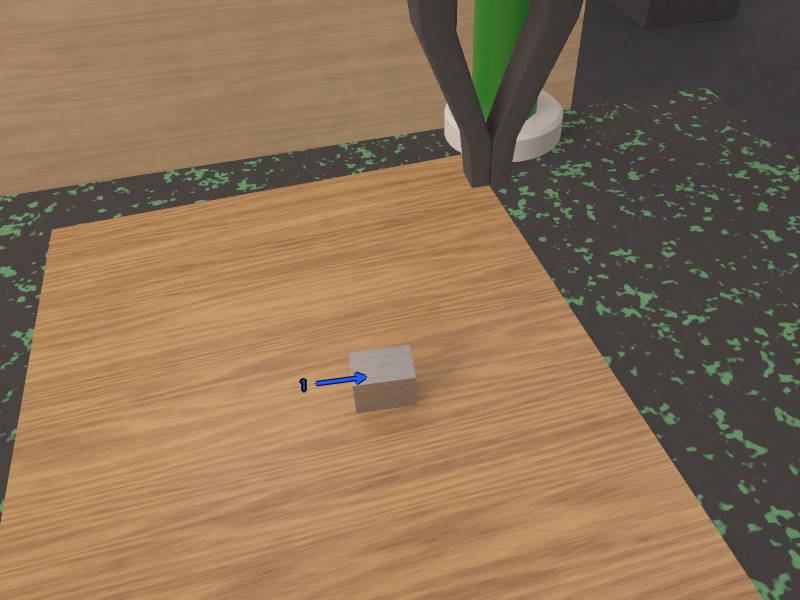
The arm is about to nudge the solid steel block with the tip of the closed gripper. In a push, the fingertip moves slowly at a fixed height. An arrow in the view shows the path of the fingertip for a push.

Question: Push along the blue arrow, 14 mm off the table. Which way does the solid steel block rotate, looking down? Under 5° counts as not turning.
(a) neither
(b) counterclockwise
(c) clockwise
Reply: a
